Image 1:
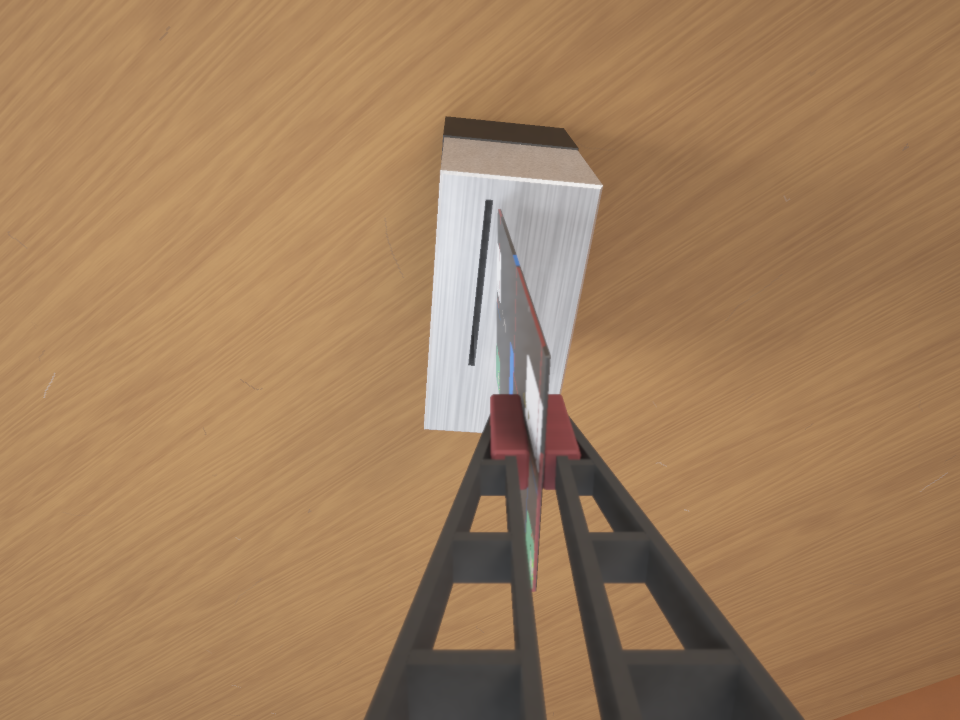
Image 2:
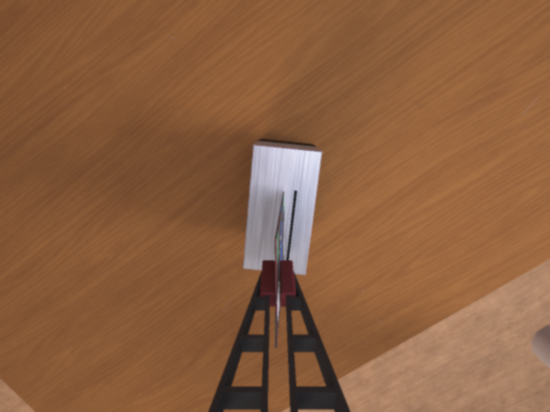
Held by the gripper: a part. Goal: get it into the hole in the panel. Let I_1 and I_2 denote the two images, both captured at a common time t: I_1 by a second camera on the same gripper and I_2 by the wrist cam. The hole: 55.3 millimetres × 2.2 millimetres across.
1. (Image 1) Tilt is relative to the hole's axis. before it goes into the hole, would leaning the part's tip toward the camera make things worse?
no
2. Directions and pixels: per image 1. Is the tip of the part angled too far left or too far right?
Too far left
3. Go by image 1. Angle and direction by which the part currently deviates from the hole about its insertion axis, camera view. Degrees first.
6° counterclockwise
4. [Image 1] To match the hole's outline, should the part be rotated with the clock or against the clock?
with
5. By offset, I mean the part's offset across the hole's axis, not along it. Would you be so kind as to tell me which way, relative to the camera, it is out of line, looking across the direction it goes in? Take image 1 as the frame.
Away from the camera
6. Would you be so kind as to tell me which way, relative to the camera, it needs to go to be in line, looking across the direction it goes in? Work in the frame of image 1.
Toward the camera
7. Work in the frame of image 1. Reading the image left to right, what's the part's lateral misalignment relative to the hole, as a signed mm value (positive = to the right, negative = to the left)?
+5.3 mm
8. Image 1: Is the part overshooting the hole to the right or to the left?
right
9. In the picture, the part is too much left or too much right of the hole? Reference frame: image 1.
Too much right
